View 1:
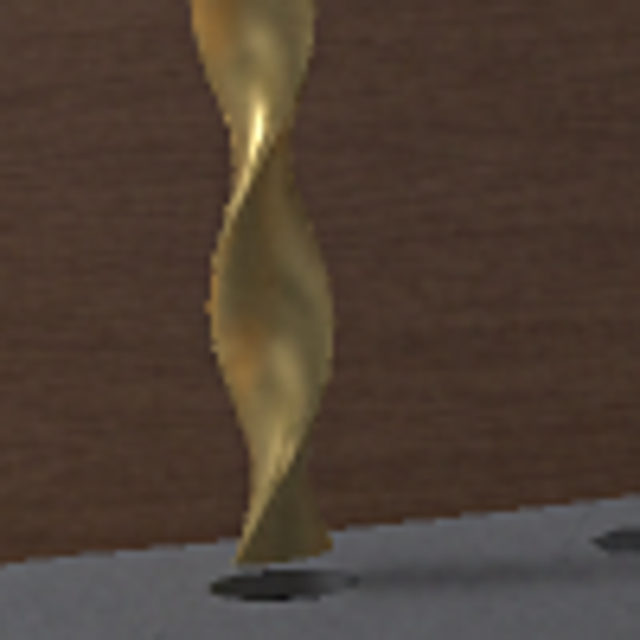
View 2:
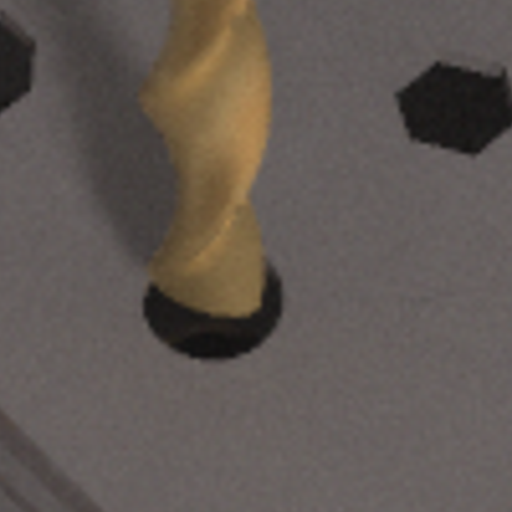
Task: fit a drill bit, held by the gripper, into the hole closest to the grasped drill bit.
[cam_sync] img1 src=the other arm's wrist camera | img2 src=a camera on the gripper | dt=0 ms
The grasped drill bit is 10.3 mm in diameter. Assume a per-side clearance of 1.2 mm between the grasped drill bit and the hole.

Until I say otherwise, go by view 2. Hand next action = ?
It's lined up and straight, so slide it straight in.
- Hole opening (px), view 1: [284, 584]
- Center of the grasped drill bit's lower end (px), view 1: [284, 556]
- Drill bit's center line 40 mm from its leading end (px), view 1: [257, 76]
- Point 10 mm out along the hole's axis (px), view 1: [278, 466]
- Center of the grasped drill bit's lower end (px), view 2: [204, 288]
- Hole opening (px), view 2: [212, 298]
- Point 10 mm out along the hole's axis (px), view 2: [213, 239]
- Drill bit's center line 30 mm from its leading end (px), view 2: [204, 88]
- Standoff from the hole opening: 2 mm
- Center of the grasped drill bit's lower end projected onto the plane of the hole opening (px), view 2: [204, 300]
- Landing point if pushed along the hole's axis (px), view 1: [285, 582]
